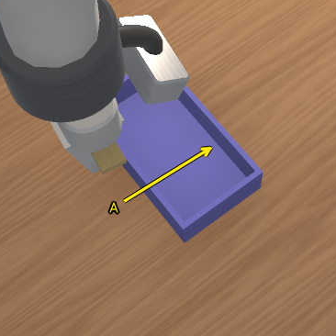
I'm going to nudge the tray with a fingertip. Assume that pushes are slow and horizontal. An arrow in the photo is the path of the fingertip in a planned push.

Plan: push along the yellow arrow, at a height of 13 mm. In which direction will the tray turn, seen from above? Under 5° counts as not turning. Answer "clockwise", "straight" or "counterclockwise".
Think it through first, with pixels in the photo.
The push goes from [125, 200] to [210, 148].
In the photo, it goes mostly right.
The center of mass is at [171, 148].
The push's line passes below the center of mass.
Pushing right, below the center of mass, turns it counterclockwise.
Answer: counterclockwise
